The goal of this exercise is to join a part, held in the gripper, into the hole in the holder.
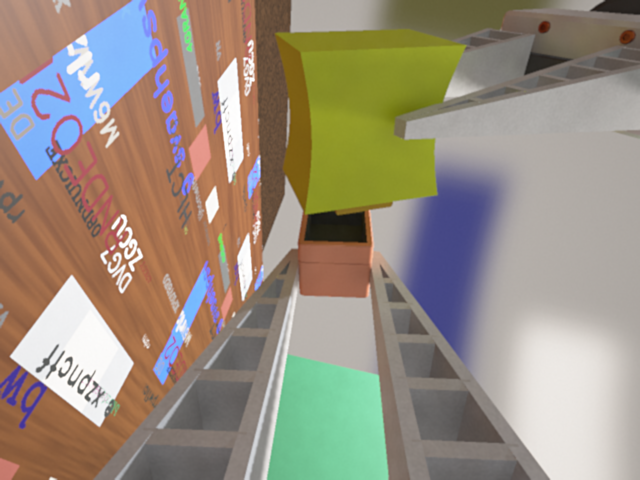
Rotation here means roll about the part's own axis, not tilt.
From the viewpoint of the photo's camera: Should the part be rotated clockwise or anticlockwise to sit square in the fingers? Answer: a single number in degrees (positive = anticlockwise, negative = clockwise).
16

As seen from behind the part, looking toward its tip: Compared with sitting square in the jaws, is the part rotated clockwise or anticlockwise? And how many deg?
clockwise, 16 deg

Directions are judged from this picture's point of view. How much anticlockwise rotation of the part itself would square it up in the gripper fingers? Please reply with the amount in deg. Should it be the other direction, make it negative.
16

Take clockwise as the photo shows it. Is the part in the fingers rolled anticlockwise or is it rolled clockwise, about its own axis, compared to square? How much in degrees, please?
clockwise, 16 deg
